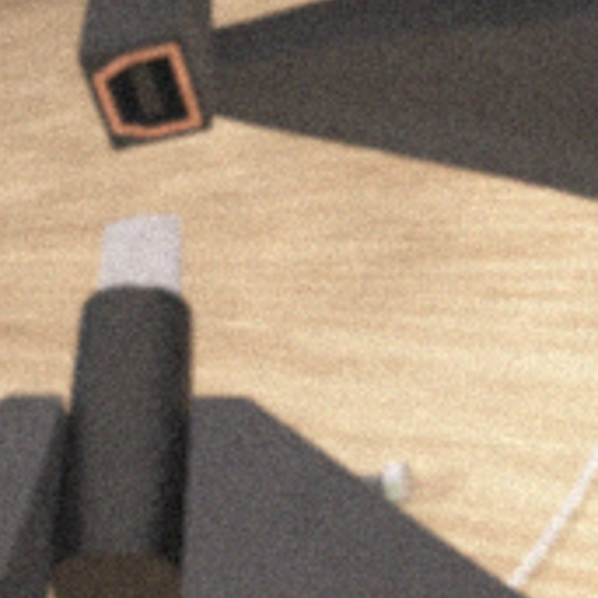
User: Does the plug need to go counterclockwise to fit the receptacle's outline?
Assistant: Yes
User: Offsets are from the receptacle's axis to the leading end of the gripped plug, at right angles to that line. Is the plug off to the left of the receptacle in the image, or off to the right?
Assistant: It's off to the right.
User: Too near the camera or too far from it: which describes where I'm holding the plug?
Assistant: Too far from it.
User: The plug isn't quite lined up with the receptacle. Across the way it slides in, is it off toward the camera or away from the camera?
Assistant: away
